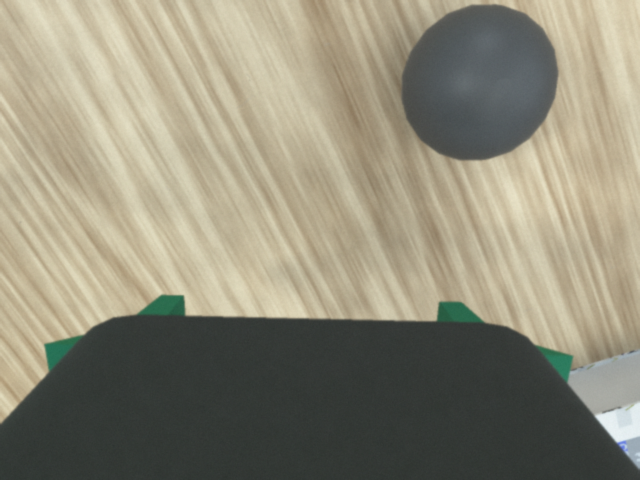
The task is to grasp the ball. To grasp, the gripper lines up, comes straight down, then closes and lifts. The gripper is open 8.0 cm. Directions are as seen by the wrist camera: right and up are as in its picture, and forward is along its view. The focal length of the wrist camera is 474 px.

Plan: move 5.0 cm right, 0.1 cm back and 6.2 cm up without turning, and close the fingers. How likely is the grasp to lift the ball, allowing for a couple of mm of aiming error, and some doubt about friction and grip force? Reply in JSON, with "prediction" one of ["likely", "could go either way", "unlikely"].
{"prediction": "likely"}

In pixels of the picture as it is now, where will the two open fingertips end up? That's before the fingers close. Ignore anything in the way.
[344, 110] and [597, 117]

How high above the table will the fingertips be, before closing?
2.8 cm

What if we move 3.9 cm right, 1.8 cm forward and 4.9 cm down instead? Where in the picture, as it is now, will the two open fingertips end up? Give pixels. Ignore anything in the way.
[309, 439] and [533, 443]

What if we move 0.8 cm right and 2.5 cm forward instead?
[225, 298] and [441, 303]
